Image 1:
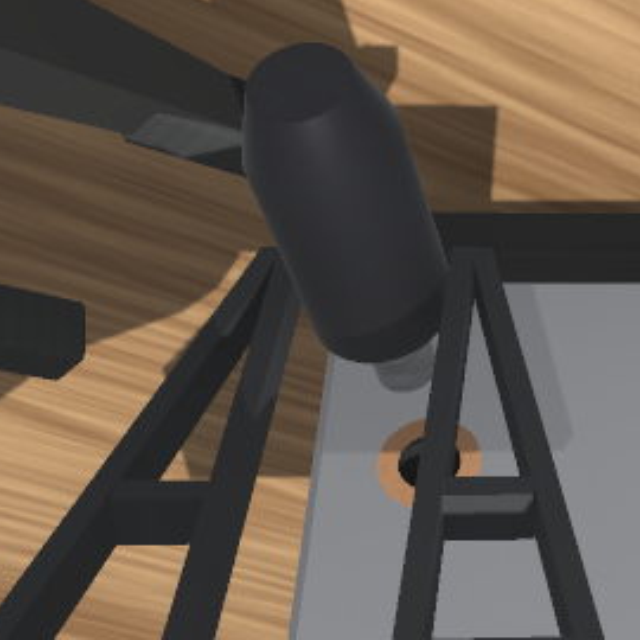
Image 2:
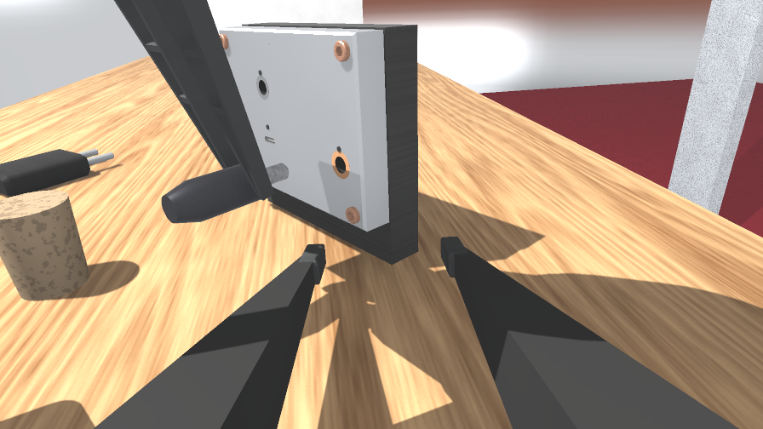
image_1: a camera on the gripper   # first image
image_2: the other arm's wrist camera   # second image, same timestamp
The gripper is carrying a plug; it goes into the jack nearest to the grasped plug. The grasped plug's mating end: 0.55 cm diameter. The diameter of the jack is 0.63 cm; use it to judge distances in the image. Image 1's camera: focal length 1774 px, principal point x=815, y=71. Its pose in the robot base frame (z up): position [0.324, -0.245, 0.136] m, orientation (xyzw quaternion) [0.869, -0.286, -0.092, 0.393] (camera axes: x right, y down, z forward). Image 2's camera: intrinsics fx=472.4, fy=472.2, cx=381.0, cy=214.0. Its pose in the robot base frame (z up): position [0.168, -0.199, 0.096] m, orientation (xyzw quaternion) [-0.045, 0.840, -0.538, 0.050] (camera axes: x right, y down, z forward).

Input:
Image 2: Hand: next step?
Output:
Tilt the plug's rear end 2° toward the top of the picture and 7° further from the camera, pivoting on its tip. Move the plug 4 mm toward the bottom of the picture and 1 mm further from the camera. Then slide it straight in.
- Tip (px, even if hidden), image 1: x=409, y=371
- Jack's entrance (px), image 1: x=429, y=462
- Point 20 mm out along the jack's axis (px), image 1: x=415, y=352
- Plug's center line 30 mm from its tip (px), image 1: x=330, y=164
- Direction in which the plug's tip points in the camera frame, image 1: [0.03, 0.67, 0.75]
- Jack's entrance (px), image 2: x=340, y=165
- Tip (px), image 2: x=285, y=170
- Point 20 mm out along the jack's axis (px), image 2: x=293, y=179
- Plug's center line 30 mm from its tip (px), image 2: x=201, y=198
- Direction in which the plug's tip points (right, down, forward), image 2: [0.65, -0.33, 0.69]
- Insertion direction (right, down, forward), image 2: [0.74, -0.30, 0.60]
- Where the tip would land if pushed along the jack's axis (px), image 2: x=339, y=154
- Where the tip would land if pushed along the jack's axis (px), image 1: x=426, y=496
